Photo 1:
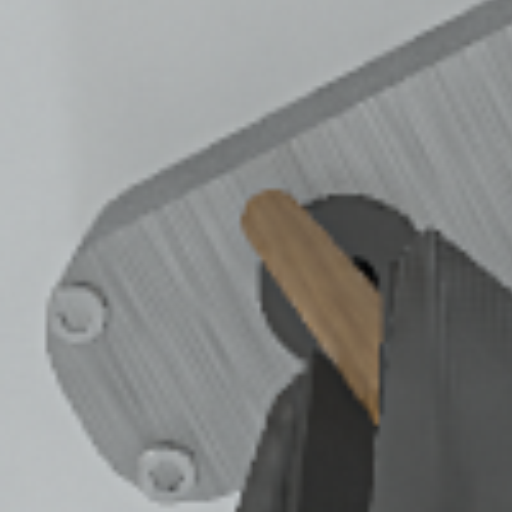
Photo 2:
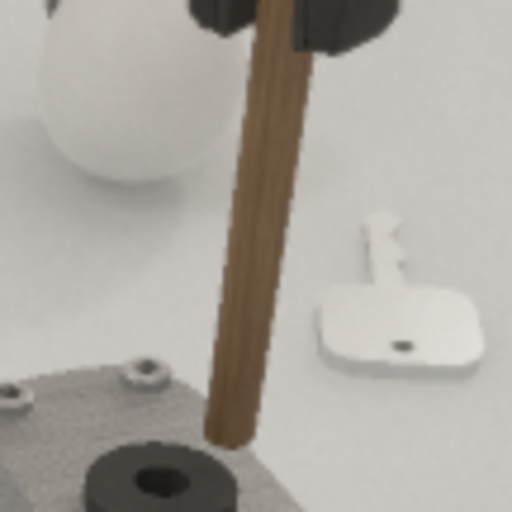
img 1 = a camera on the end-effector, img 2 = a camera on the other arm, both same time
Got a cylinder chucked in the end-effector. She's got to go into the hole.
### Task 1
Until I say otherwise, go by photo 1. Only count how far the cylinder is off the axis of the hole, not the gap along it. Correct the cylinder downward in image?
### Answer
Yes
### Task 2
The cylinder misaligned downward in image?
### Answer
No
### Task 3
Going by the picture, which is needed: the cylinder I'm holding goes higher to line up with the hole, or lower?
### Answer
lower
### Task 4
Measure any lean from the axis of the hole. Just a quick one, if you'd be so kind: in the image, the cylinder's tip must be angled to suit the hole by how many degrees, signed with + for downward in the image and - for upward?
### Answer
+2°
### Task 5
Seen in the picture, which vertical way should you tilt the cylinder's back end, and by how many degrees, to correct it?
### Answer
Up, 2°
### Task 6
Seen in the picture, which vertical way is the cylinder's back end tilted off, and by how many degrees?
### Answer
Down, 2°
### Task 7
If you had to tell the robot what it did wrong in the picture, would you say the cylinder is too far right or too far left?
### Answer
I'd say it's too far left.
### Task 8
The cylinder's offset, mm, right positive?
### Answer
-7 mm
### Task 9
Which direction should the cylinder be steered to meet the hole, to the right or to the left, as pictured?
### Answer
It should be steered to the right.
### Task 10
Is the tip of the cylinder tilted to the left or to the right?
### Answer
The tip is tilted to the left.
